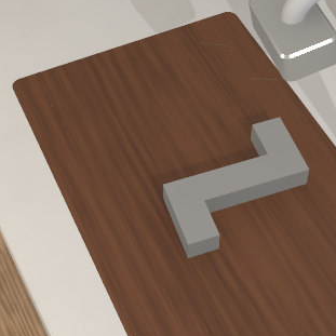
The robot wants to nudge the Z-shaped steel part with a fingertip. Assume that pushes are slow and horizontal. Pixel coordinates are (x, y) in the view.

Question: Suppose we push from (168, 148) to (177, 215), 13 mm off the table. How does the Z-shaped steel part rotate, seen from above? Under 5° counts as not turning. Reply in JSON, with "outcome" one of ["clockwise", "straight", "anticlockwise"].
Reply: {"outcome": "anticlockwise"}
